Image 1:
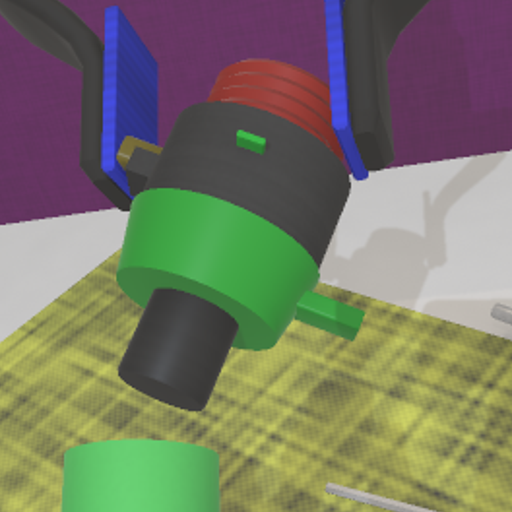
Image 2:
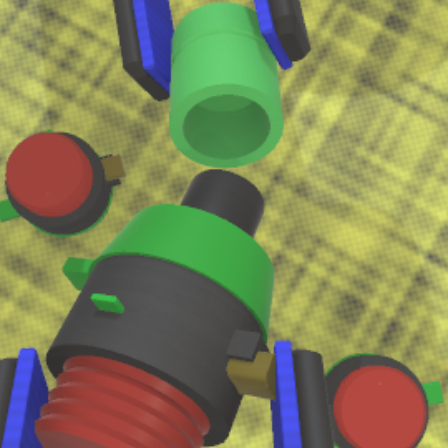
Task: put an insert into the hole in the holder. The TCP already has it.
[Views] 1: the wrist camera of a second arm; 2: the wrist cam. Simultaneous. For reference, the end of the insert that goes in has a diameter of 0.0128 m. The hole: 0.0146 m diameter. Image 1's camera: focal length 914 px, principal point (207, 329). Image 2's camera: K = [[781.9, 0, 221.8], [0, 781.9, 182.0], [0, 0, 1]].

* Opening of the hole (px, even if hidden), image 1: (142, 457)
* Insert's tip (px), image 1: (159, 392)
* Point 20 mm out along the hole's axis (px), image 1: (146, 306)
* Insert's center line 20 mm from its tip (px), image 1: (217, 261)
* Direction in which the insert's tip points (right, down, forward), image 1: [-0.38, 0.88, -0.28]
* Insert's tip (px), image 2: (228, 194)
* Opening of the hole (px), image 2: (226, 128)
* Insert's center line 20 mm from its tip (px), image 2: (182, 296)
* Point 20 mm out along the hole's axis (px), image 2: (230, 220)
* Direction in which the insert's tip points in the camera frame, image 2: [0.35, -0.74, 0.57]
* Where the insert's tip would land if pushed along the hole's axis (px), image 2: (227, 151)
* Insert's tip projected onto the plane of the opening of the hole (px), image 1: (158, 465)
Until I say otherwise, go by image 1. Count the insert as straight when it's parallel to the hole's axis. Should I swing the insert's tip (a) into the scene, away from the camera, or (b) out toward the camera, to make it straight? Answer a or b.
b
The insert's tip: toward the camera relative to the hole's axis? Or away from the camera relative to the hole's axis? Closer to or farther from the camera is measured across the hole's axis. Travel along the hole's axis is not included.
Away
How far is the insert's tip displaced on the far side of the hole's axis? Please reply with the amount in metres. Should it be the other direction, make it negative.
0.005
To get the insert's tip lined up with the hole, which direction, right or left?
Left
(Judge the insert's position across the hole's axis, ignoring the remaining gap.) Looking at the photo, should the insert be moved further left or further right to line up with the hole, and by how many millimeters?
Further left, 2 mm
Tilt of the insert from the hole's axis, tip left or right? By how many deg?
22 degrees left
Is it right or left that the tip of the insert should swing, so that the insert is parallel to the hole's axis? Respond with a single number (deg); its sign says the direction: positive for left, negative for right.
-22
